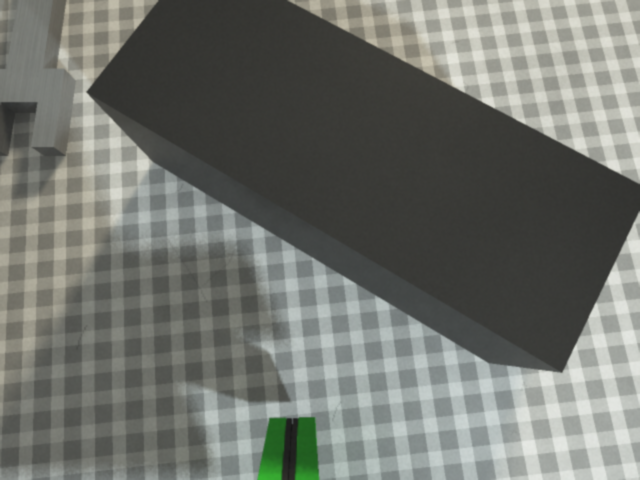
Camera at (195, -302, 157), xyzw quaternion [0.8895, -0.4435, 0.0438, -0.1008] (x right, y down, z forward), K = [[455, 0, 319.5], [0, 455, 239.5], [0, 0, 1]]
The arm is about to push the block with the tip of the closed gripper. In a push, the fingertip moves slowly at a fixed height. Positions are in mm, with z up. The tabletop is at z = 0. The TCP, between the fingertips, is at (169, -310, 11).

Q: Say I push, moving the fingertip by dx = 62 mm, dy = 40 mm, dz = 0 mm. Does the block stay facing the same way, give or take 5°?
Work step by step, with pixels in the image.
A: The push goes from (292, 427) to (311, 196).
In the image, it goes mostly up.
The center of mass is at (353, 173). Projected to the push's height, it's at (350, 187).
The push's line passes left of the center of mass.
Pushing up, left of the center of mass, turns it clockwise.
Answer: No
